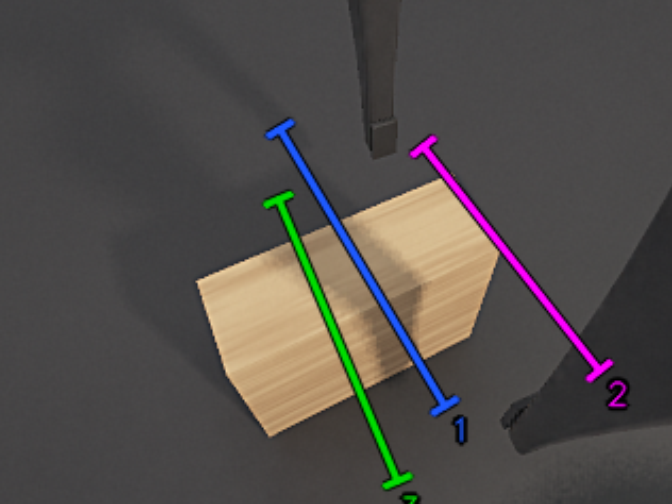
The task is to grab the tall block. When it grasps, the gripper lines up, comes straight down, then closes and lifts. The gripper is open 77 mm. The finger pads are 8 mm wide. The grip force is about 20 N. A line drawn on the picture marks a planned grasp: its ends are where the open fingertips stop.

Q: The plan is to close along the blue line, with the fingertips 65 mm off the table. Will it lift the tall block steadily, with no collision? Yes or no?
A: No
